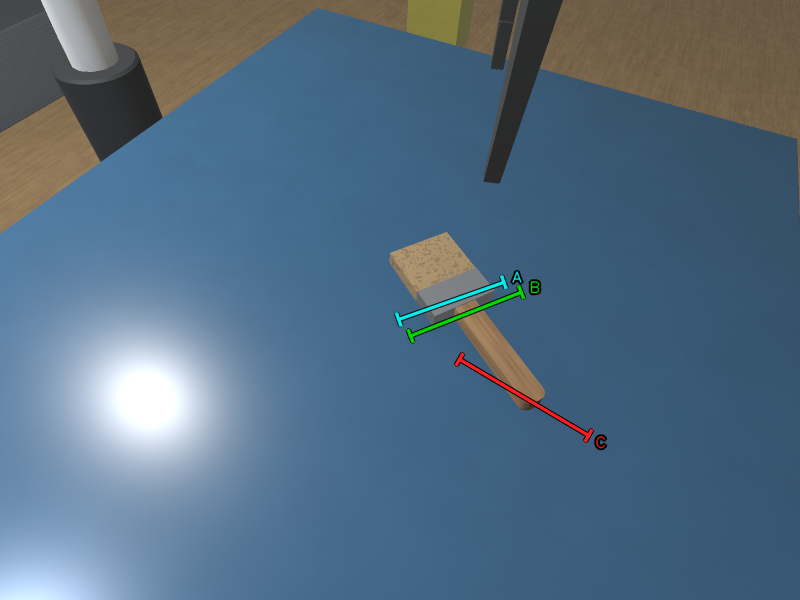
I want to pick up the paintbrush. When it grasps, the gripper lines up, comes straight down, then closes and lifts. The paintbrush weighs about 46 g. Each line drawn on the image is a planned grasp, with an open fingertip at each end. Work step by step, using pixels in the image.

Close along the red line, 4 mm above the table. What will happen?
Open fingertips: [459, 359] and [588, 435]
Way in: clear.
The fingers overlap it by 8 mm from their tips.
They meet a corner or a slope.
That's too steep for friction to hold.
Answer: It slips out as the fingers close.
